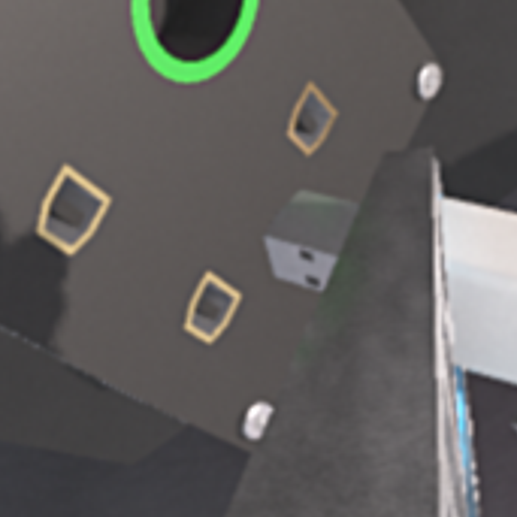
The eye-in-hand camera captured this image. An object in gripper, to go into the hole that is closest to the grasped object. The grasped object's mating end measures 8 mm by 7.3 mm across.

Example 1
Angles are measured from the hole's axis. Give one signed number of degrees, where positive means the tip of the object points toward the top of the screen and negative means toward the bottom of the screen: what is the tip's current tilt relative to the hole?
-3.0
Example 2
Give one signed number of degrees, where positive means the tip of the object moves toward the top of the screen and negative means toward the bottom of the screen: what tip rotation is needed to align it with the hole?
3.0
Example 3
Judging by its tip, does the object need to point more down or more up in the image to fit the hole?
up
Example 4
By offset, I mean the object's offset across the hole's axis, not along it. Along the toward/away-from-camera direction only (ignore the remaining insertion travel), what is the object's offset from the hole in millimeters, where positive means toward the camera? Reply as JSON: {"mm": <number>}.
{"mm": -1.0}
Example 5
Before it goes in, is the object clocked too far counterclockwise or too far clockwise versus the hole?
clockwise
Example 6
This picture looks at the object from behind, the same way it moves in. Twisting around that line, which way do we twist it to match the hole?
Counterclockwise.
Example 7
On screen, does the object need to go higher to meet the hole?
No
